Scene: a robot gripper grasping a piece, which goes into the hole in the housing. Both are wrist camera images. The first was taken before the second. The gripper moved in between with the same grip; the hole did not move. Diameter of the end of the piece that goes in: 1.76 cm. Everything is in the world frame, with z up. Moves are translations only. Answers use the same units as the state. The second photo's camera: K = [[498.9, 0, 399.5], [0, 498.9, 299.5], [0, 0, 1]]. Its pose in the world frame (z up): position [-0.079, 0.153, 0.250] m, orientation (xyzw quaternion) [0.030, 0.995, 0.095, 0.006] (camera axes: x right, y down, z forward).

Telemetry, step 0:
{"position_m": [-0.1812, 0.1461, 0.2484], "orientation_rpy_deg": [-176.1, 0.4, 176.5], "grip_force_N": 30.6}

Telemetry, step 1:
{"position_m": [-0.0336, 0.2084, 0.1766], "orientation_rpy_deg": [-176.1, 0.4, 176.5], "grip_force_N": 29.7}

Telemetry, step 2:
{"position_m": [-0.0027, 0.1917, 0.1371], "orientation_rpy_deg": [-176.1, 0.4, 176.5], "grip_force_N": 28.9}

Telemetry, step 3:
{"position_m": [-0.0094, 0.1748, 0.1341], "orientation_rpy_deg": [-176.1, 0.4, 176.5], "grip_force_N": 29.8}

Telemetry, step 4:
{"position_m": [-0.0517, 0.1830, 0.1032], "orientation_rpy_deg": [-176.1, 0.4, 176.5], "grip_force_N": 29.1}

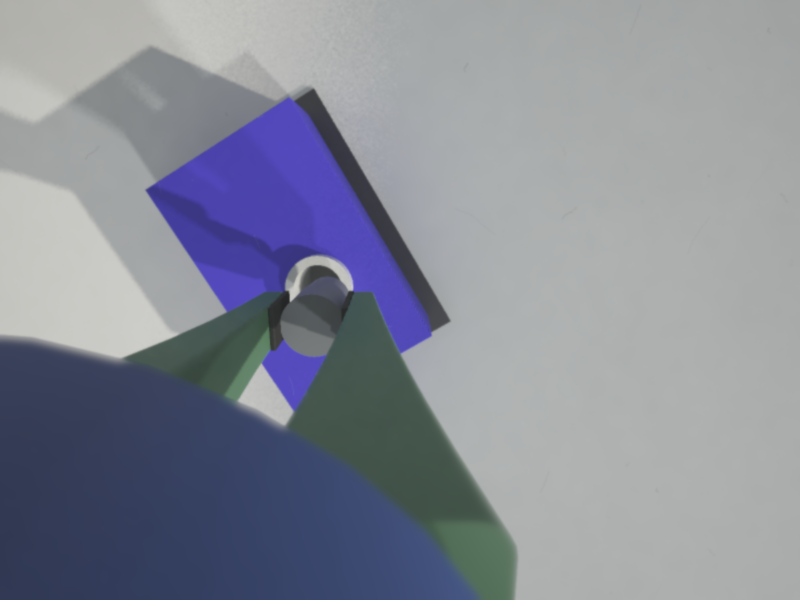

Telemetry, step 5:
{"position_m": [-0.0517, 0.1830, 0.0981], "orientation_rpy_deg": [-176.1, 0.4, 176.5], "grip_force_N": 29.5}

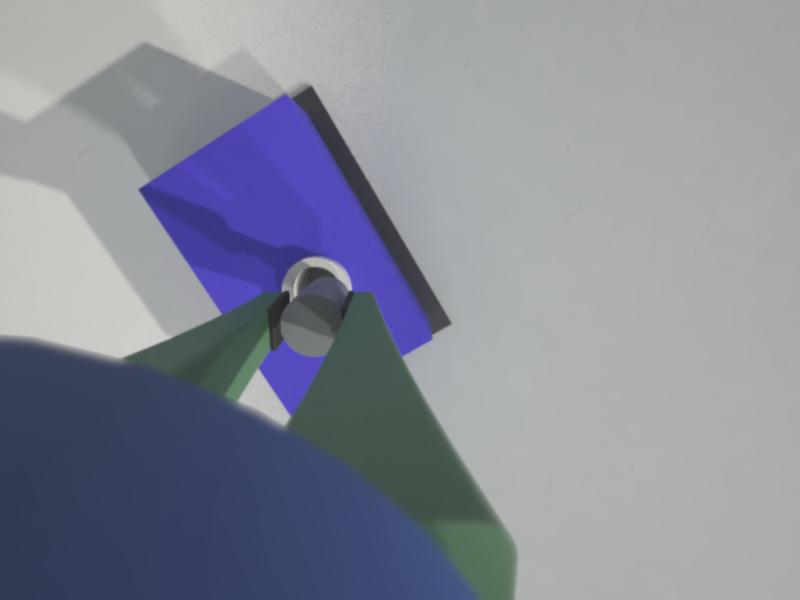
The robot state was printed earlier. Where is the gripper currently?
[-0.0517, 0.1830, 0.0981]
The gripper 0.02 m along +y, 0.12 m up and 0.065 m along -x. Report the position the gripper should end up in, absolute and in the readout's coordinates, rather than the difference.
[-0.1167, 0.2030, 0.2181]
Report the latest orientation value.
[-176.1, 0.4, 176.5]
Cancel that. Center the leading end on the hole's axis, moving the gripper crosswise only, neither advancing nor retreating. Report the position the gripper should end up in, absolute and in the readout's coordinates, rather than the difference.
[-0.0463, 0.1817, 0.0981]
